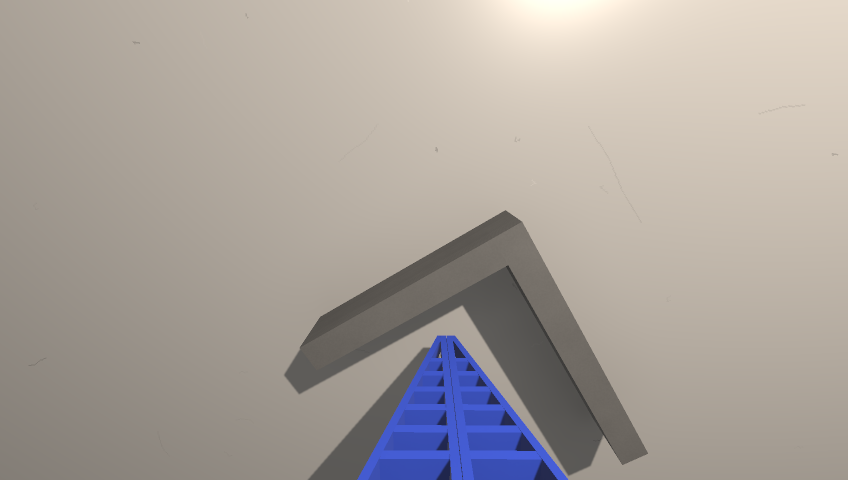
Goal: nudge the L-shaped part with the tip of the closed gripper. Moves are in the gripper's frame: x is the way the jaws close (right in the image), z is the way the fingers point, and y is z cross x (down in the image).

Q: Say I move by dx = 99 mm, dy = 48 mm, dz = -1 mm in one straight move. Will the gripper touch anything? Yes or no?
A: Yes
